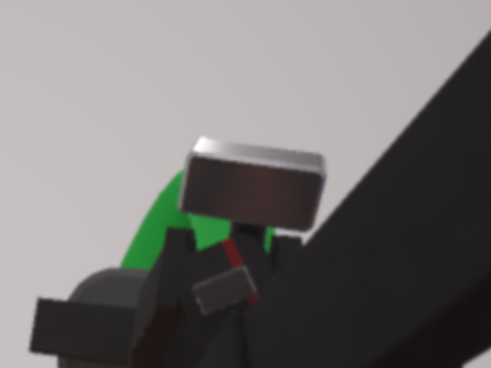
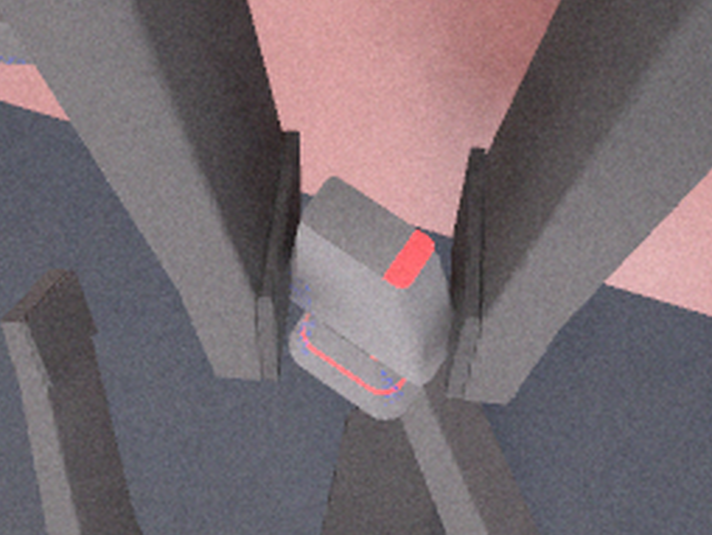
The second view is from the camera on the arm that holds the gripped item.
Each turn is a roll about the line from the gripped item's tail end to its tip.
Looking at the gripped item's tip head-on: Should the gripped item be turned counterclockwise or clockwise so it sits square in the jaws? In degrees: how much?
clockwise, 29°

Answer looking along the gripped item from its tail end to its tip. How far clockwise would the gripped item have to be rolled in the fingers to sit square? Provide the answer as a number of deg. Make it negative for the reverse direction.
-29

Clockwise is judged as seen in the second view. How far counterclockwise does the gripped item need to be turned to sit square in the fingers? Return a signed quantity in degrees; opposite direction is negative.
29
